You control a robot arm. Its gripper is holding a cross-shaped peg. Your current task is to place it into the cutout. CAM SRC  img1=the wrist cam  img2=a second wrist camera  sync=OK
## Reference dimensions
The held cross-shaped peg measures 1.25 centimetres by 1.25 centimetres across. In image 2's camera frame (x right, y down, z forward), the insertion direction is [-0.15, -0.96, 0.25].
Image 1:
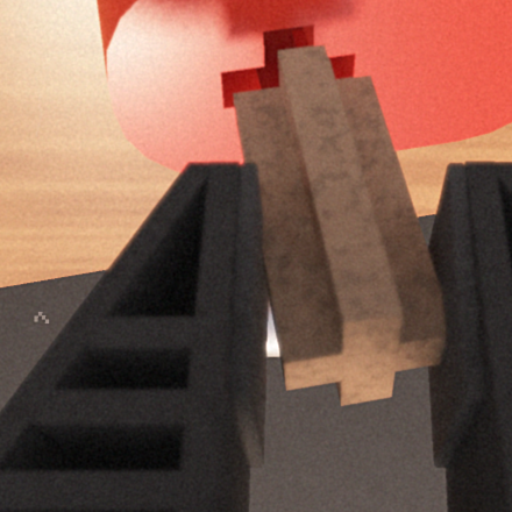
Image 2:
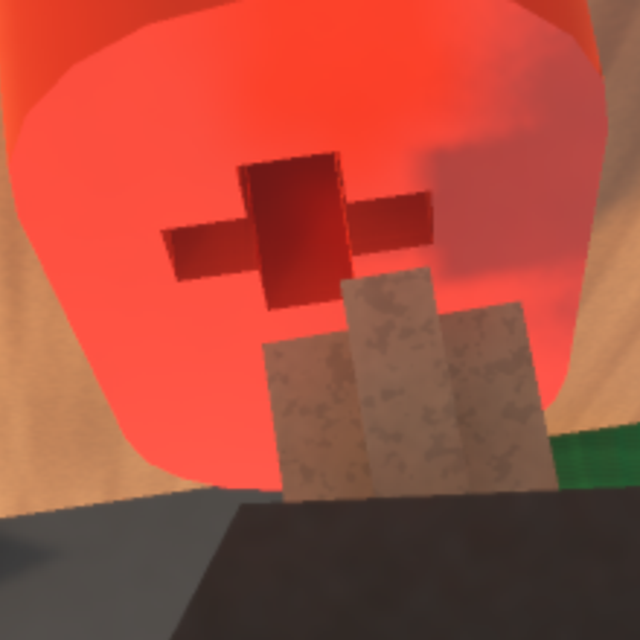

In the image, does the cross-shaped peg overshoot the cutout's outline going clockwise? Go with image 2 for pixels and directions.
No.
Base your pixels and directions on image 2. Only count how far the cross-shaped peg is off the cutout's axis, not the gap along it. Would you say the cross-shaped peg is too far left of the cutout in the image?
No
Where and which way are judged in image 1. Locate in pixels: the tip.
(303, 100)
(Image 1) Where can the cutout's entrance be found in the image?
(288, 81)
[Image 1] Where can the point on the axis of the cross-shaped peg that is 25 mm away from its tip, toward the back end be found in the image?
(362, 335)
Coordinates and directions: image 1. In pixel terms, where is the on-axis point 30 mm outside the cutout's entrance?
(367, 341)
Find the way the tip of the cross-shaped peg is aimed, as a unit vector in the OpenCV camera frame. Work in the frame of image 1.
[-0.19, -0.80, 0.57]
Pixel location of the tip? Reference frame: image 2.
(394, 343)
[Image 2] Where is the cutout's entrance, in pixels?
(301, 237)
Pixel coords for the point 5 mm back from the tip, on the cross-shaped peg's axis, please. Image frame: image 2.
(410, 436)
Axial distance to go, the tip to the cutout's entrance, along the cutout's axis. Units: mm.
7 mm
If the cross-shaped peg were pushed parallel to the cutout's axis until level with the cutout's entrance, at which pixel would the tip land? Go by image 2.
(374, 225)
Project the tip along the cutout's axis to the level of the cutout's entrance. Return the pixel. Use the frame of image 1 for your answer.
(288, 52)
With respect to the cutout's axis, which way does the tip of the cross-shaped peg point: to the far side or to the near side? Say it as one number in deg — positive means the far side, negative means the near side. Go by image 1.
1
